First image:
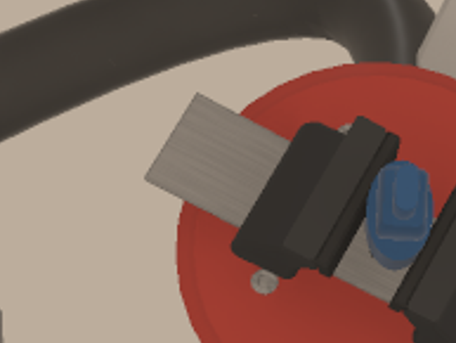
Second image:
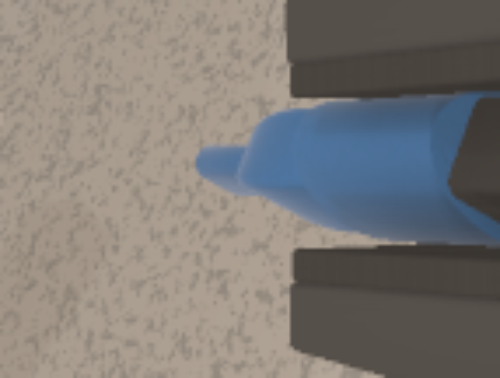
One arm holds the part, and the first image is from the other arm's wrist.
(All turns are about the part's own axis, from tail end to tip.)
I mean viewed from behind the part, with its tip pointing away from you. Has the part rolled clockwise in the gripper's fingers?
Yes
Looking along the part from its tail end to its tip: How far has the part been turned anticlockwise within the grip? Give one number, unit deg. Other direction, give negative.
-25
